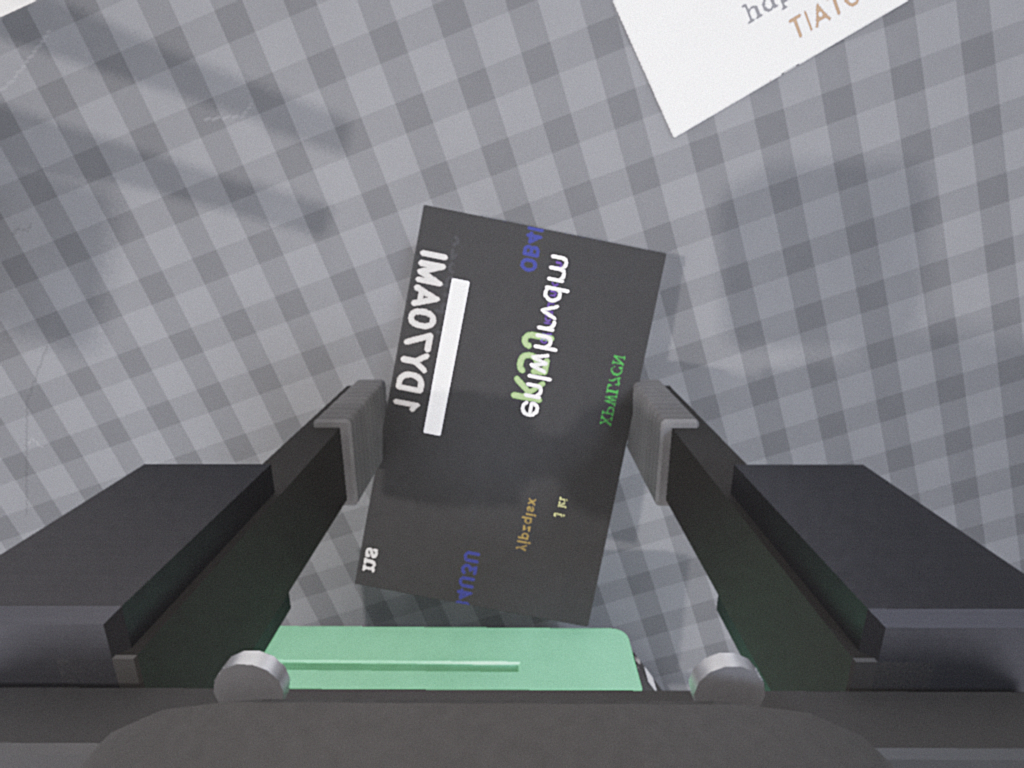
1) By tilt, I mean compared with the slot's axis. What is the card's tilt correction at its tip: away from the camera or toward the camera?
The tip needs 9.8° away from the camera.

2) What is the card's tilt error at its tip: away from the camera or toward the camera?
The tip is off by 9.8° toward the camera.

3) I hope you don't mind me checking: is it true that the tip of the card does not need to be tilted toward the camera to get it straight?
Yes

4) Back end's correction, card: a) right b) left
b

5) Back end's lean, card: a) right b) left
a

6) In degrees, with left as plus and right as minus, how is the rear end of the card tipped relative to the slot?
-13.2°

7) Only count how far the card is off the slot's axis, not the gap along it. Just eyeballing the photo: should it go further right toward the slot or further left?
It should go further left.

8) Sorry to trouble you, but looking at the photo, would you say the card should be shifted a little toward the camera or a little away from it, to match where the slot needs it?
toward
